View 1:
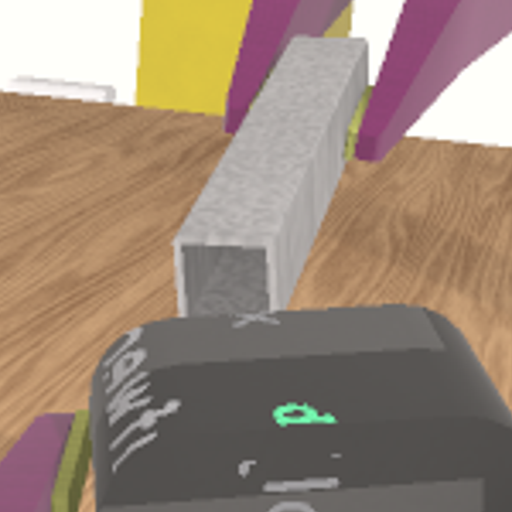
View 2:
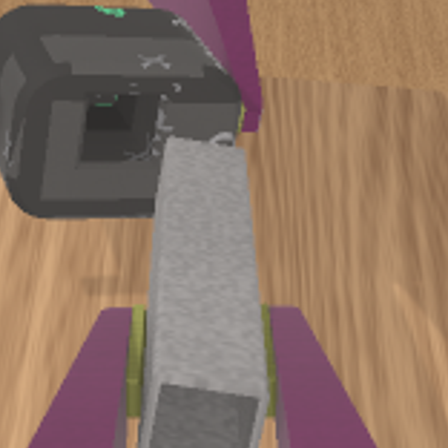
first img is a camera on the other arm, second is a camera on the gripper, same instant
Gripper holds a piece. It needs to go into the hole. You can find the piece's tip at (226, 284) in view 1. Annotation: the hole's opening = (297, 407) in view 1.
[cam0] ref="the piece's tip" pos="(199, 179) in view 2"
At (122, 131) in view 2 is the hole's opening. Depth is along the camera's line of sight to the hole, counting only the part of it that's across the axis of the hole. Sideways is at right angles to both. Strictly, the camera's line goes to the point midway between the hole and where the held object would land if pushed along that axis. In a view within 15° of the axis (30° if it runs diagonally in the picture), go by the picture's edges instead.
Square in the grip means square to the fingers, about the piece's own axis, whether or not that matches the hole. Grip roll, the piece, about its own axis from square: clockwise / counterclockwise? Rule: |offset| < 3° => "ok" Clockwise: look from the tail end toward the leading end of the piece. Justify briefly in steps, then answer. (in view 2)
Across its leading end, its midline runs from (160, 173) to (238, 185)
Square in the fingers, that would run from (160, 179) to (239, 179)
So it's rolled about 10° clockwise
So: Clockwise

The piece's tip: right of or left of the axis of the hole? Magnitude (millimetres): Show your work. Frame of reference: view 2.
Leading end at (199, 179), hole at (122, 131)
Gap along the axis ≈ 21.1 mm
Pushed straight in, it lands at (152, 108)
Its miss has a component of 37.5 px right
Scale that way ≈ 7.23 px/mm
Offset = 37.5 / 7.23 = 5.2 mm
So: Right, 5.2 mm

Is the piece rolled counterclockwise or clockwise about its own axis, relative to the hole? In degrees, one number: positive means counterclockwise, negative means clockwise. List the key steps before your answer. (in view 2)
Across its leading end, its midline runs from (160, 173) to (238, 185)
Matched to the hole, that would run from (160, 174) to (239, 184)
So it's rolled about 2° clockwise
So: -2

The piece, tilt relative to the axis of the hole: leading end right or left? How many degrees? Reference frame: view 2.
Right, 12°

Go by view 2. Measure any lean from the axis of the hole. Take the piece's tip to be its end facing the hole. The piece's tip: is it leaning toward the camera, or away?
away

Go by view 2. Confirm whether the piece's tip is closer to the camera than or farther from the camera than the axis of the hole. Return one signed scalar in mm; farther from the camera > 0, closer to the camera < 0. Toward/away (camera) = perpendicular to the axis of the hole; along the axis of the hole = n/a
-0.4
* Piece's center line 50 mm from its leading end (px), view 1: (316, 103)
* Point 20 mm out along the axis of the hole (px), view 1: (267, 319)
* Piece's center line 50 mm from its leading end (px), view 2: (201, 372)
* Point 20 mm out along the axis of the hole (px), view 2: (164, 199)
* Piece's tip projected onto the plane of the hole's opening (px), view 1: (252, 374)

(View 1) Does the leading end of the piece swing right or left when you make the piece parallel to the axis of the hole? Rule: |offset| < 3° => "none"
Right
